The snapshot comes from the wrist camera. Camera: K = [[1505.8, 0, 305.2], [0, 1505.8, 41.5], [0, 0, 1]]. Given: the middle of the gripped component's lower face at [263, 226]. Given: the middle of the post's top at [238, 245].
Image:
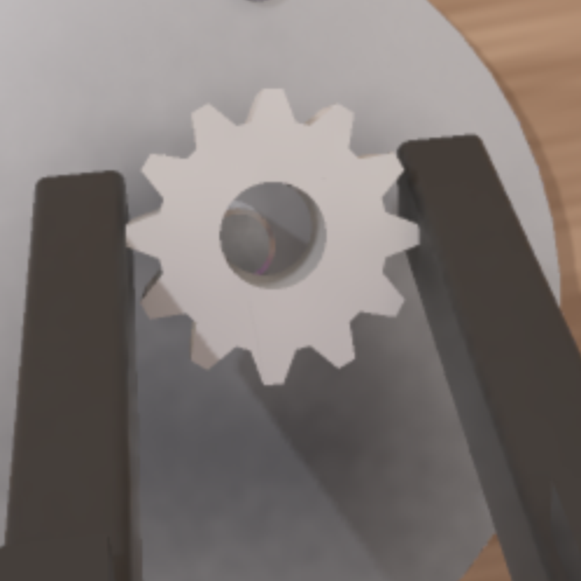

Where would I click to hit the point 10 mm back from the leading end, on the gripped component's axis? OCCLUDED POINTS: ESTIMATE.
[269, 231]
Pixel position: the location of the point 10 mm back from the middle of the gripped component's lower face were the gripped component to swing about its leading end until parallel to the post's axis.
[269, 232]
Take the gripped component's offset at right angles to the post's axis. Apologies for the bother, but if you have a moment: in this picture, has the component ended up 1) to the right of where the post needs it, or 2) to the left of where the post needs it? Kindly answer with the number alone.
1
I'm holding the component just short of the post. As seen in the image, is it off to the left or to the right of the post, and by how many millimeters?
To the right, 2.5 mm
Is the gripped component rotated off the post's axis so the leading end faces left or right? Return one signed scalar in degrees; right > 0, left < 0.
0
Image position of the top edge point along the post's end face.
[238, 214]
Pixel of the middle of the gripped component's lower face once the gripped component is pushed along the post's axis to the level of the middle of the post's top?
[263, 226]
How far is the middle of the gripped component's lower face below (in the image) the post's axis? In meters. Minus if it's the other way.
-0.0020
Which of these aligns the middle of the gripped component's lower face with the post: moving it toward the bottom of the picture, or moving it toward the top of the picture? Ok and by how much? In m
down, 0.0020 m
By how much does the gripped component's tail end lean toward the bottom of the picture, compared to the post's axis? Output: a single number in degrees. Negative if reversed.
0
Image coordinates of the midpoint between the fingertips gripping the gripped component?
[264, 203]
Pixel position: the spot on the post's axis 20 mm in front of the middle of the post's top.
[246, 260]
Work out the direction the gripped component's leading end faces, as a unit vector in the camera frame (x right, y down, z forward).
[-0.08, 0.08, 0.99]
